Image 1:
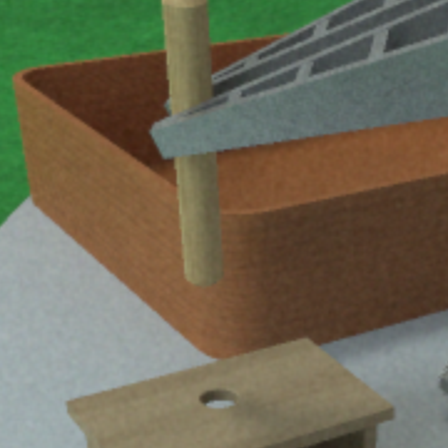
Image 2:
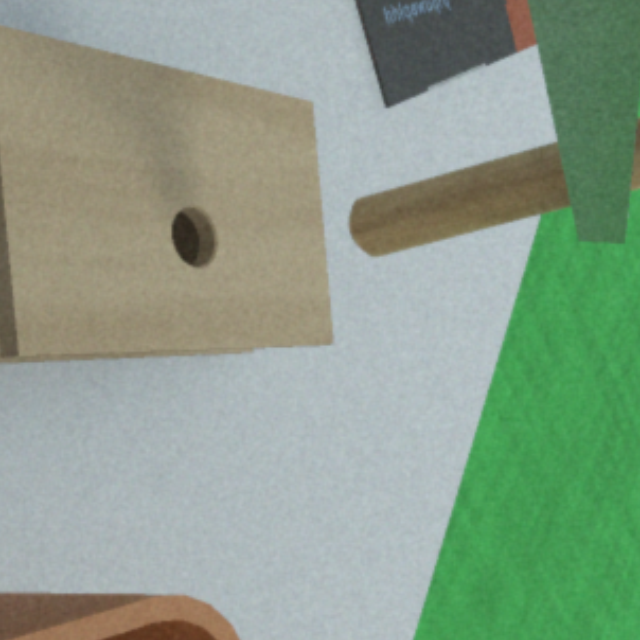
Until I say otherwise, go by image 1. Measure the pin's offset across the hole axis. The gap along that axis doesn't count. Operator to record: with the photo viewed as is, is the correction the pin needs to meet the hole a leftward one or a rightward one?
Rightward
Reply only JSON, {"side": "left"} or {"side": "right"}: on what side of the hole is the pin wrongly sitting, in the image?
{"side": "left"}
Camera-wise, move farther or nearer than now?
Nearer
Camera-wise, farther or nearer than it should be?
Farther
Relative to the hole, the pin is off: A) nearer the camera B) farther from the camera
B
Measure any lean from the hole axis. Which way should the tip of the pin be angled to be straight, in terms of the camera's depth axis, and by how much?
Toward the camera, 7°
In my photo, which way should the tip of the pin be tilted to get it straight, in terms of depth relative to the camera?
Toward the camera
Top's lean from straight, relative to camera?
7° toward the camera.
